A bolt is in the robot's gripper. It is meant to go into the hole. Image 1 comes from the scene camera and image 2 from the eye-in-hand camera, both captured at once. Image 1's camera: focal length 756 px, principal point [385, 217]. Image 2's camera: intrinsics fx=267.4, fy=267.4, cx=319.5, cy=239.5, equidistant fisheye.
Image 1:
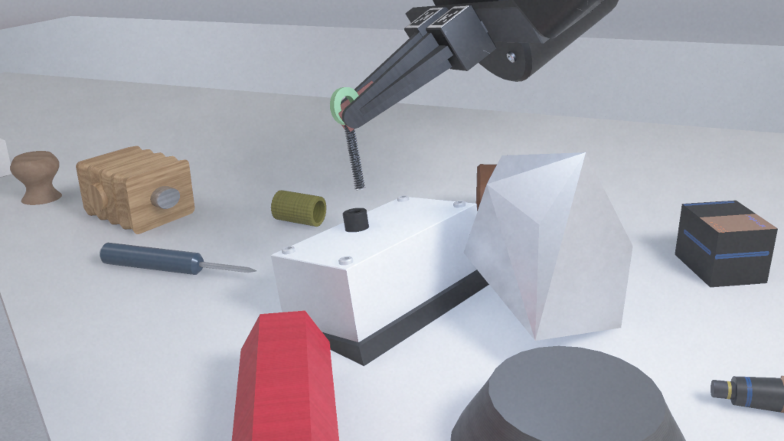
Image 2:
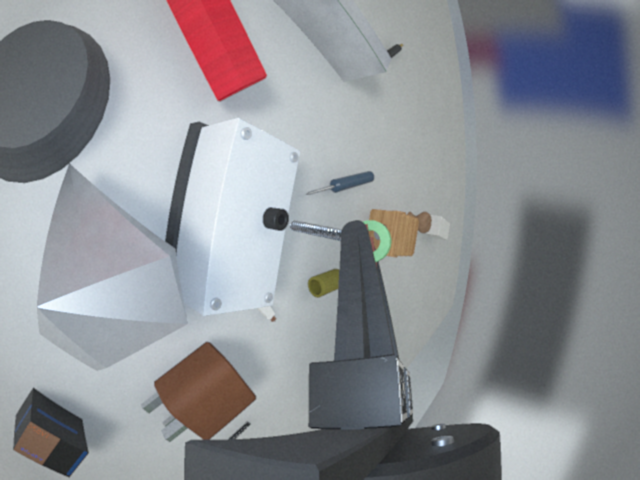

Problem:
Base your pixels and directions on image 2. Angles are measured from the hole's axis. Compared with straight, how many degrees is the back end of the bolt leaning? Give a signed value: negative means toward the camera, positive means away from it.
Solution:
+3.0°

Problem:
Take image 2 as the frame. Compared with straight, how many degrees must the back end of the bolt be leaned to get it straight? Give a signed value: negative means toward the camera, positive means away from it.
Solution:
-3.0°

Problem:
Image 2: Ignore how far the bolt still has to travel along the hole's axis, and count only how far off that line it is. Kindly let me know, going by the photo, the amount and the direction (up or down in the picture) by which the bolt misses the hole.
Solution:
Down, 1.6 mm

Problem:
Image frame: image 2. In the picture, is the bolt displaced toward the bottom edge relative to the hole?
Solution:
Yes

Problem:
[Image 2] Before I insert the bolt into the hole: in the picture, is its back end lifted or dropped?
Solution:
Dropped

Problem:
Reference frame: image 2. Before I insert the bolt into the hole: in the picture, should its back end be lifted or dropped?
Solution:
Lifted

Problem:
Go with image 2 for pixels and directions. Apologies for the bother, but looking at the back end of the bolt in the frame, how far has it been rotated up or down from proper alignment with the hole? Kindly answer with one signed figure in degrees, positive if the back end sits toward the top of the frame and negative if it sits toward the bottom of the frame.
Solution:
-1.5°

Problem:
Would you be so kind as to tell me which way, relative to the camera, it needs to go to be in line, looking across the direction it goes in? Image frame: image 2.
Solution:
Away from the camera

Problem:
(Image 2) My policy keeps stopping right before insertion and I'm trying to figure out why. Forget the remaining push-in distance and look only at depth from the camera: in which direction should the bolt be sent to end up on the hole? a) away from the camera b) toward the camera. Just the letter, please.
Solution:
a
